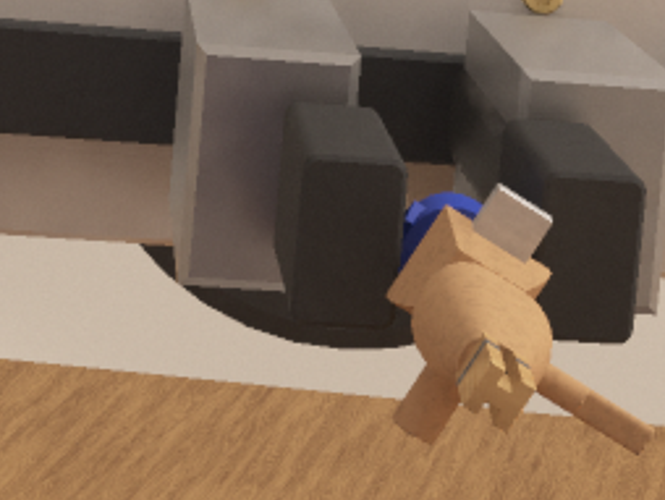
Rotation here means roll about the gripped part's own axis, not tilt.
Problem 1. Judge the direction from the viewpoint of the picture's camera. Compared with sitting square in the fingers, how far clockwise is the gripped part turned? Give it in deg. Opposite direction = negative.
+28

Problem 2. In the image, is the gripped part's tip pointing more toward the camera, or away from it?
Toward

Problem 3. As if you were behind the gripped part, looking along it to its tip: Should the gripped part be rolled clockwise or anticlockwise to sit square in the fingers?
Clockwise

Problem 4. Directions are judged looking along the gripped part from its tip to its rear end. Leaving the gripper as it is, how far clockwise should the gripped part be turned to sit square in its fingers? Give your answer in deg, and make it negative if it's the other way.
-28
